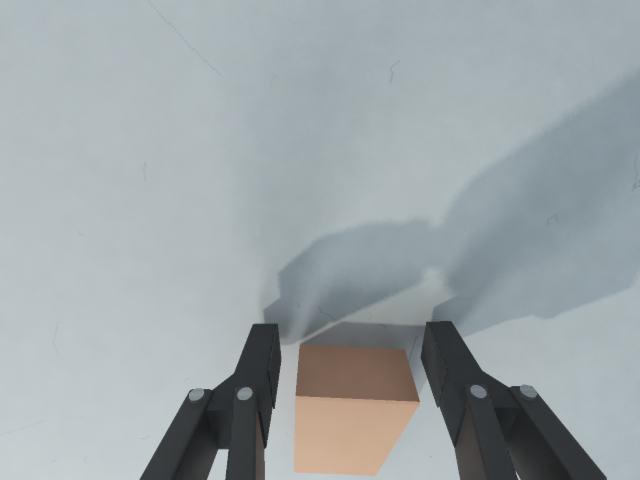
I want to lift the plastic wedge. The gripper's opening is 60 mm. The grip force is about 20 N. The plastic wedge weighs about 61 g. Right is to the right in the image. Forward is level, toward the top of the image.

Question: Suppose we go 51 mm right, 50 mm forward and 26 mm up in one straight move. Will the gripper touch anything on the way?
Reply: No
